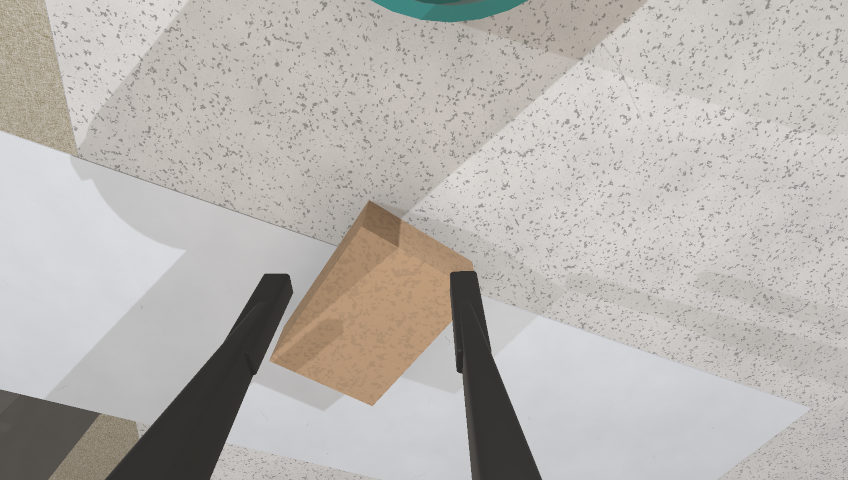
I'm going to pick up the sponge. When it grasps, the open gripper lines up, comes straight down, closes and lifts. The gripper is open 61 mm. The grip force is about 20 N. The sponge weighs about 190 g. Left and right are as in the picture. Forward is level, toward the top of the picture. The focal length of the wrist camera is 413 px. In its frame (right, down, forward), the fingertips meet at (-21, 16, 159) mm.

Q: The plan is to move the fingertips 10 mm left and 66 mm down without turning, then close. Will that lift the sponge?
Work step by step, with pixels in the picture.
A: Open fingertips: (309, 210) and (425, 208)
Their height above the table: 10 mm
Way in: clear.
The fingers overlap it by 20 mm from their tips.
They meet a corner or a slope.
That's too steep for friction to hold.
Answer: No.

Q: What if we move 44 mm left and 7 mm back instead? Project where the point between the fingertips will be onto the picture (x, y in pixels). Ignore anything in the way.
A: (259, 296)

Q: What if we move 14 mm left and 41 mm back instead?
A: (345, 359)

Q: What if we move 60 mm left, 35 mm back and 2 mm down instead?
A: (237, 345)

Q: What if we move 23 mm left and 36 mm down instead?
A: (330, 236)
